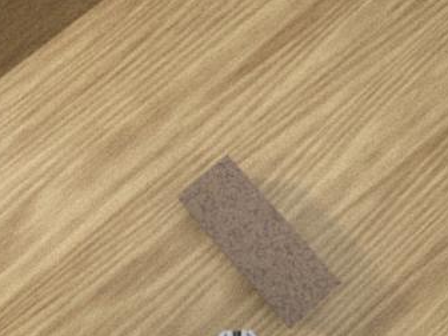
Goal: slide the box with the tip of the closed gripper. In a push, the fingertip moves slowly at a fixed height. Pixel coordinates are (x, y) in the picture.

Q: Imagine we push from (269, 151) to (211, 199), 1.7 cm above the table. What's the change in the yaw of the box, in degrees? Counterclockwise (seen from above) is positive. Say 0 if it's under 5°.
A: 41
